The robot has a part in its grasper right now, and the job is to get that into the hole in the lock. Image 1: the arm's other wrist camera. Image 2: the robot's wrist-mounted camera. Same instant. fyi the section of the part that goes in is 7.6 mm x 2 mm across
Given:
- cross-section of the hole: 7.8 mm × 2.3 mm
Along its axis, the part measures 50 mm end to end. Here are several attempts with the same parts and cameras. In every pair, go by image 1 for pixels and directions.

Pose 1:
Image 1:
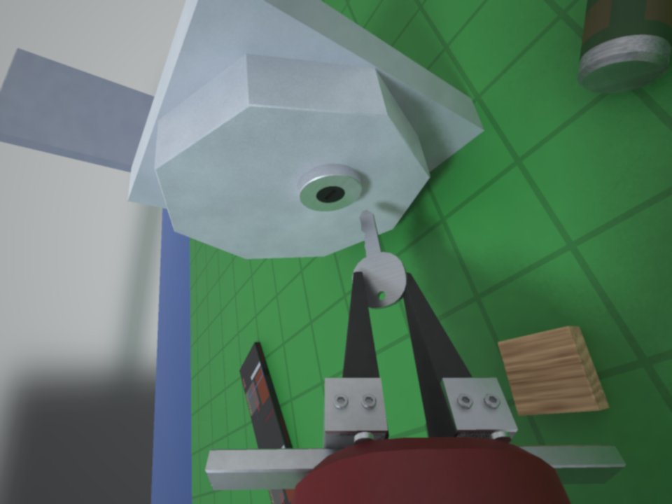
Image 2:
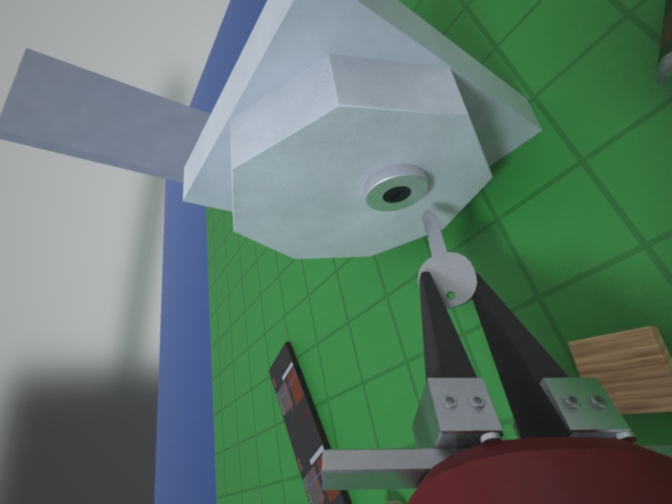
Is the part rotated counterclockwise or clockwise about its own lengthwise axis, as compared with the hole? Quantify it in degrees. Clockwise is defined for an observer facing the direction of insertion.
clockwise, 28°
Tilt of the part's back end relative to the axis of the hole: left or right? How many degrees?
0°
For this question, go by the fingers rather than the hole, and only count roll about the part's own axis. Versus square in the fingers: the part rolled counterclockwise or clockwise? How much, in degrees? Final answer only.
counterclockwise, 29°
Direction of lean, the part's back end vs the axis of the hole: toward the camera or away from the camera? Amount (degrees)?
0°

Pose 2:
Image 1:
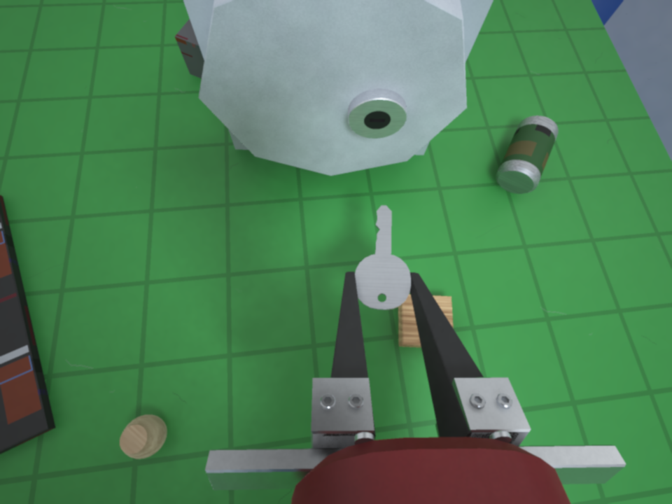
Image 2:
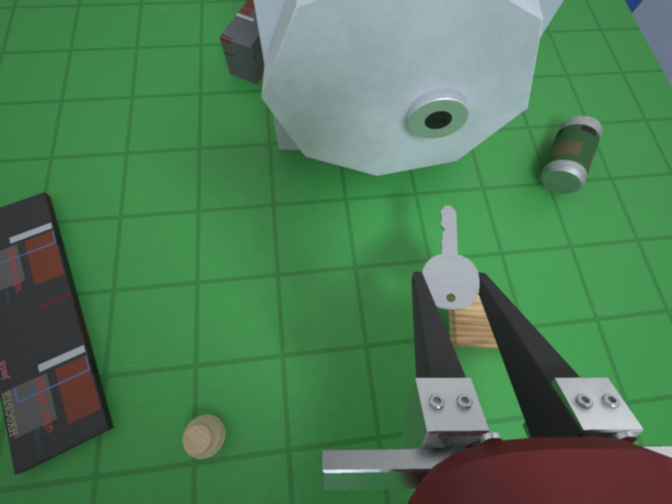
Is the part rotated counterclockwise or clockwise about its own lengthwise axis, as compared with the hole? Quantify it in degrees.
counterclockwise, 9°
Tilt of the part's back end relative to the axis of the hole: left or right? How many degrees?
left, 4°
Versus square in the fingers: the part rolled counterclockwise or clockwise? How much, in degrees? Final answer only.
counterclockwise, 9°
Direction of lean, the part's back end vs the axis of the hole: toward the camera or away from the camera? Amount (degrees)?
away, 5°
